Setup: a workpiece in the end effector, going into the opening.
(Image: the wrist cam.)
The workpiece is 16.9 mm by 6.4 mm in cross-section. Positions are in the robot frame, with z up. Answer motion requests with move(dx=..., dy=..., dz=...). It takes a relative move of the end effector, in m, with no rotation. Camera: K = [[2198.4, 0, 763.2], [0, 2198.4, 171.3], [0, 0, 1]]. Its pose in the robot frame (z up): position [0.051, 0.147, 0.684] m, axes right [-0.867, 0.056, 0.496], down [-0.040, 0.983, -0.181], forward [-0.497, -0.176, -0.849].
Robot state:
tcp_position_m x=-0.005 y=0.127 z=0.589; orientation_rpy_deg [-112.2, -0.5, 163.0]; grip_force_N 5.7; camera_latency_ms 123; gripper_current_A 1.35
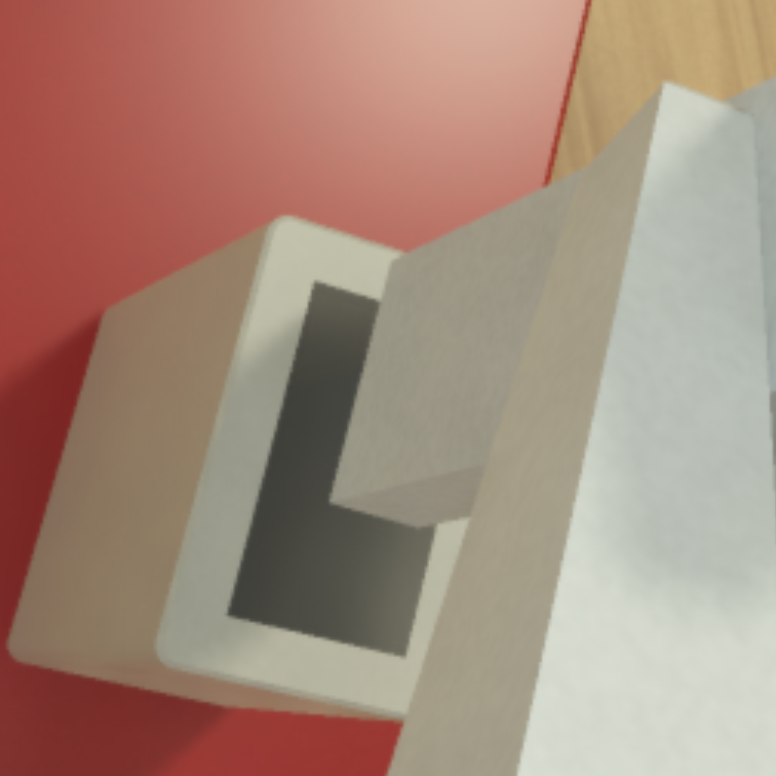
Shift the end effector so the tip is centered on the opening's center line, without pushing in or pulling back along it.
move(dx=0.001, dy=0.005, dz=0.000)

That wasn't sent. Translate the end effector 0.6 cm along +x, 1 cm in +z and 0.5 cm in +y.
move(dx=0.006, dy=0.005, dz=0.010)
